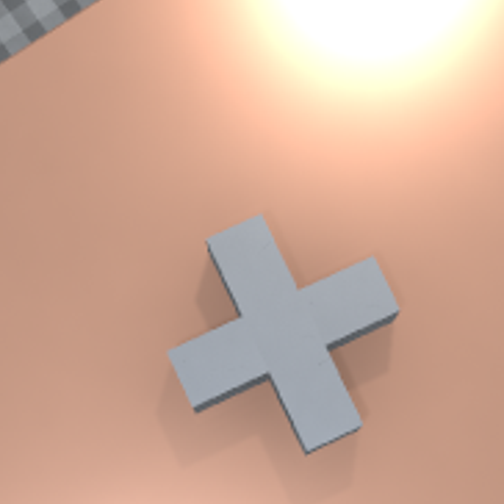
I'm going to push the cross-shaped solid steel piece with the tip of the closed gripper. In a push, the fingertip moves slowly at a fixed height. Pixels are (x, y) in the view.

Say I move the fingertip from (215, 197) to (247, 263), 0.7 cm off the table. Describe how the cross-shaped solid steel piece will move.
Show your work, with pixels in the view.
In the view, it goes mostly down.
The center of mass is at (283, 336).
The push's line passes through the center of mass.
Pushing down, through the center of mass, slides it with almost no turn.
Answer: It slides along with almost no turn.
